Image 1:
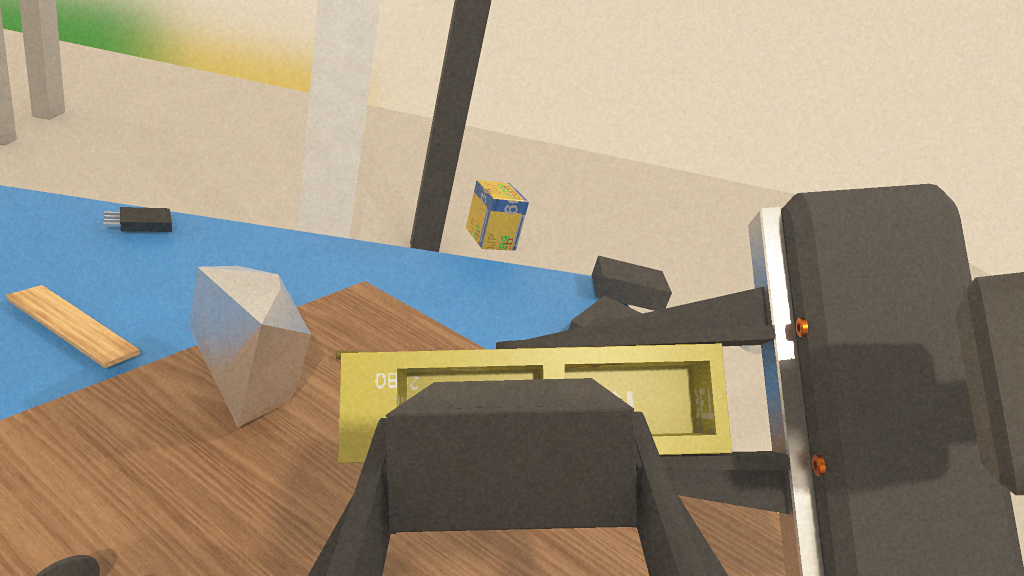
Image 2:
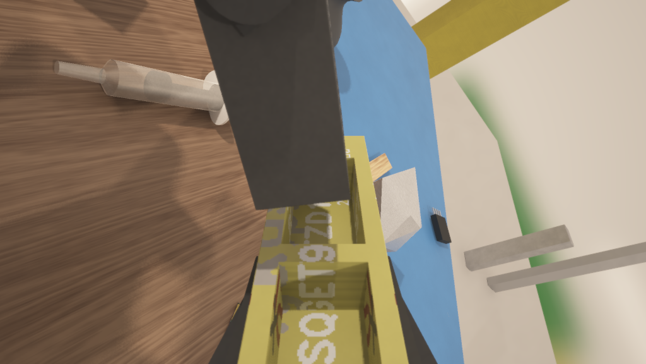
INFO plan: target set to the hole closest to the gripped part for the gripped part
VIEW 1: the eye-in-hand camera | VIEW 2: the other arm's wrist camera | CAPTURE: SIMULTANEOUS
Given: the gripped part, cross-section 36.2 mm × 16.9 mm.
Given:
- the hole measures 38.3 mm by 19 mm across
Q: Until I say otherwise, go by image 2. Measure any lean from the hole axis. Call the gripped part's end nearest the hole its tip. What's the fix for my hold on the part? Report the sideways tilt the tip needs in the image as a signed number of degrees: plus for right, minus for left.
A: -8.0°
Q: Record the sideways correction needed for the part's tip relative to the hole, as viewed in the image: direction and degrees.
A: Left, 8.0°
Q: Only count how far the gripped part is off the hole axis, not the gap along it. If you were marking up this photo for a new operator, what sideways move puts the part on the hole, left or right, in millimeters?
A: Right, 4 mm
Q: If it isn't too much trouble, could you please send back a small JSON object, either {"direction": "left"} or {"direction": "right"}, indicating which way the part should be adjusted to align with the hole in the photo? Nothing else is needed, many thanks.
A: {"direction": "right"}
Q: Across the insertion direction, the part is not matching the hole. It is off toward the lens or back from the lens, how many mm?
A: Toward the lens, 11 mm.
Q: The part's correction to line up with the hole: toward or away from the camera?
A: Away
